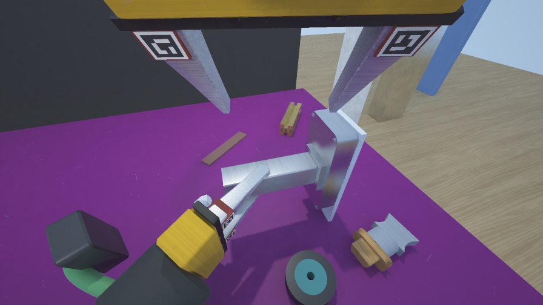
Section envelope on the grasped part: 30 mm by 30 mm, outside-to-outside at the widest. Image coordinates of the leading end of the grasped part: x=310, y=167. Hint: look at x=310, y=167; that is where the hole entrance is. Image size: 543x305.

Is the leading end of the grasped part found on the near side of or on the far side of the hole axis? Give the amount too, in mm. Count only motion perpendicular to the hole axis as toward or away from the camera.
Hard to tell from this view: somewhere between 4.0 mm to the near side and 10.0 mm to the far side. I'd look again from closer, or from another side.

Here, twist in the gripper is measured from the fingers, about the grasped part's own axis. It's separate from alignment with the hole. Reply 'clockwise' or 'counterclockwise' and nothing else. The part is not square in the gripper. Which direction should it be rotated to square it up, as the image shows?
clockwise

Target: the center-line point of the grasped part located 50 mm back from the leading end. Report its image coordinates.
x=273, y=175

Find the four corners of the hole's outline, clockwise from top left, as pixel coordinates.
x=307, y=150, x=318, y=167, x=314, y=183, x=304, y=167

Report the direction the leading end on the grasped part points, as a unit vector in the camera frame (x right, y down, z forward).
[0.96, -0.17, 0.22]

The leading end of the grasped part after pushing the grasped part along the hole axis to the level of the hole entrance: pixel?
x=310, y=167

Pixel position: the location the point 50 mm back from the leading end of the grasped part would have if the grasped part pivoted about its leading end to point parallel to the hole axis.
x=273, y=174

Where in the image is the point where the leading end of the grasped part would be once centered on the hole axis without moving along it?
x=310, y=167
